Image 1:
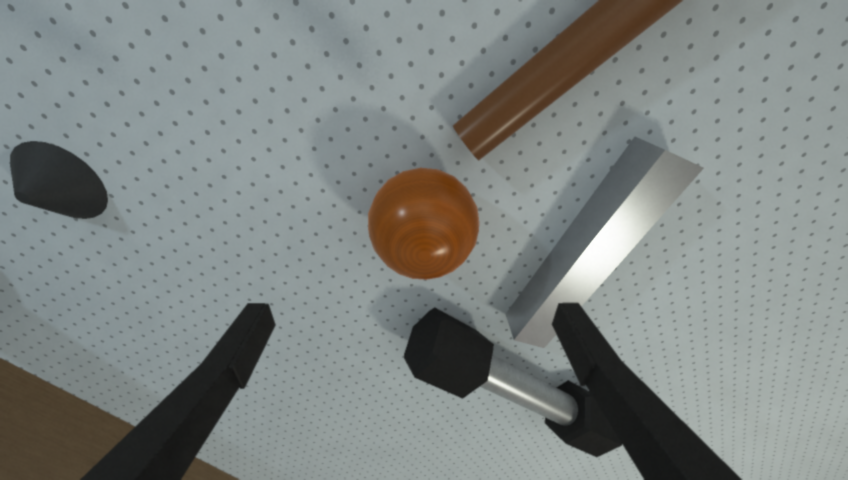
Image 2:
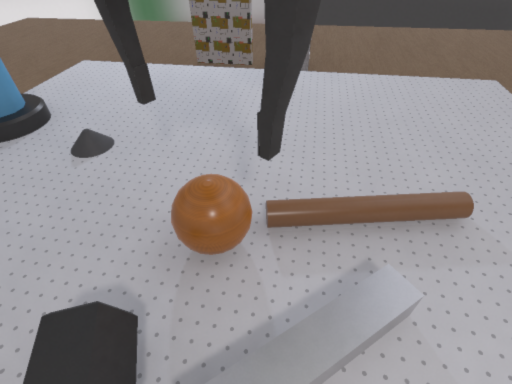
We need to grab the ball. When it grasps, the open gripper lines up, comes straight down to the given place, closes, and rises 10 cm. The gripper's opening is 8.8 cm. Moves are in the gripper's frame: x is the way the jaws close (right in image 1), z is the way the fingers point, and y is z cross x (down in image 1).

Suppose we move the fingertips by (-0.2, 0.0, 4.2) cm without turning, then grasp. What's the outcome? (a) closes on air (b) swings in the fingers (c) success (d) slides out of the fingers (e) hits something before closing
d

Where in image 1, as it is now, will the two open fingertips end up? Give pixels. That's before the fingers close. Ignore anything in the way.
(305, 240) and (513, 241)
